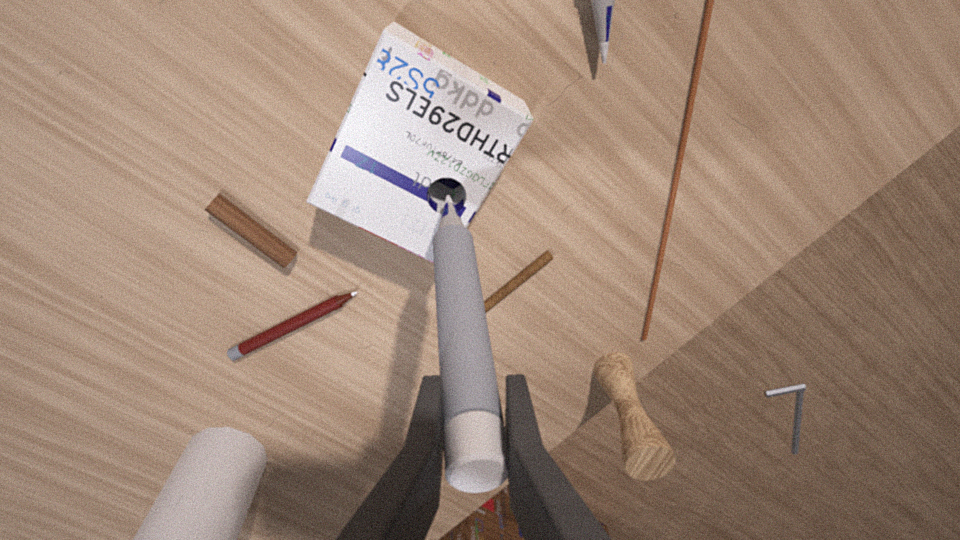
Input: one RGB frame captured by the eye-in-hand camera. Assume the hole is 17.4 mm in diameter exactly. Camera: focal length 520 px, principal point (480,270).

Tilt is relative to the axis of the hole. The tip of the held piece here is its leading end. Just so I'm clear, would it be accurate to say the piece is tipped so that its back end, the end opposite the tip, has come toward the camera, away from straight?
No
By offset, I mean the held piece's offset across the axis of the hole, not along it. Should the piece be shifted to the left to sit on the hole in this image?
Yes
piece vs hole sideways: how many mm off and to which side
0.7 mm, right
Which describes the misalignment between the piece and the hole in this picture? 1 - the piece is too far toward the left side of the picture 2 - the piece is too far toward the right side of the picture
2
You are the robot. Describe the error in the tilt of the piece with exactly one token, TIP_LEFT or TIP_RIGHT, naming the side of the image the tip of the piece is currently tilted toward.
TIP_LEFT
